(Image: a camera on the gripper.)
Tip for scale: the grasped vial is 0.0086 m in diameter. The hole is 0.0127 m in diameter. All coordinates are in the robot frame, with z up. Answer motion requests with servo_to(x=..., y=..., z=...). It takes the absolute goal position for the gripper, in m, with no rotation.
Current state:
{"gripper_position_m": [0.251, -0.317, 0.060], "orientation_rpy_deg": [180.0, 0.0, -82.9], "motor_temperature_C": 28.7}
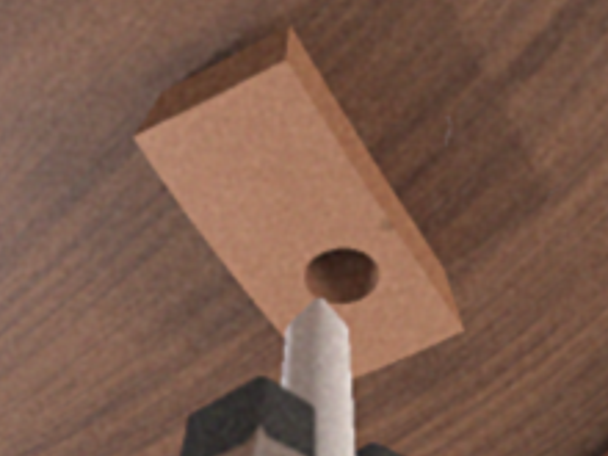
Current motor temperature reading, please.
28.7 C
